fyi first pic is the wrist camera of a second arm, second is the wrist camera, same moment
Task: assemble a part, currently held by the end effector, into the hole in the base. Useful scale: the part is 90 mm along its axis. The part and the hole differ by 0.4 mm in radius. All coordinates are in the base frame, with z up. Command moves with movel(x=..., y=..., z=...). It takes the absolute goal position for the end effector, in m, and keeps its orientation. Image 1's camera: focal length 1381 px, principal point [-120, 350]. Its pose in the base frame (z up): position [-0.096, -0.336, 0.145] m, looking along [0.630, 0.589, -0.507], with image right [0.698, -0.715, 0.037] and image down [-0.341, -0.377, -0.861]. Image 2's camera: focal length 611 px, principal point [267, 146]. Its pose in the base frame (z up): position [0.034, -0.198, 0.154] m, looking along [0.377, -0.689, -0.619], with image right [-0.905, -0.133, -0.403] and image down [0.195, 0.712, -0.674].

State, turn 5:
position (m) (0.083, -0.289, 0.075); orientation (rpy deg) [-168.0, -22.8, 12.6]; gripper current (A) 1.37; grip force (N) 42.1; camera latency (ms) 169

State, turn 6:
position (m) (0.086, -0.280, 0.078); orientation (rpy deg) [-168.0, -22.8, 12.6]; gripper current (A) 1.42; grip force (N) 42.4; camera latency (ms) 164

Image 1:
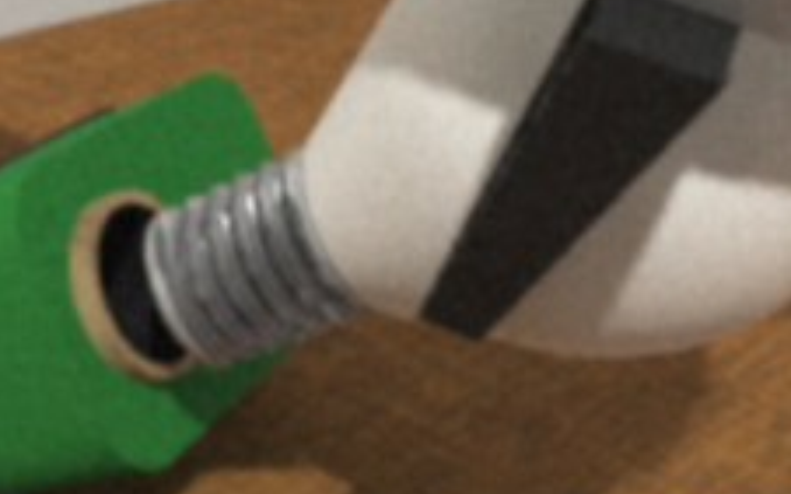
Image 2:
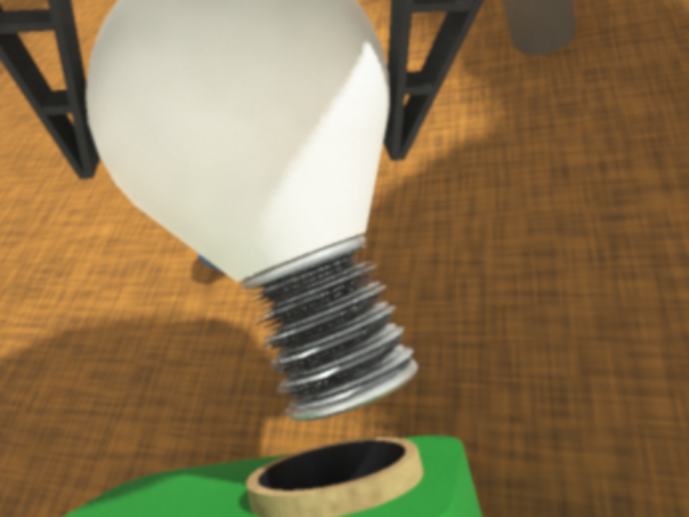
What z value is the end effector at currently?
0.078 m
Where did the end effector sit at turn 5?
(0.083, -0.289, 0.075)
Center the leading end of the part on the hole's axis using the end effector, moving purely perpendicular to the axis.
movel(x=0.092, y=-0.278, z=0.079)
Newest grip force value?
42.4 N
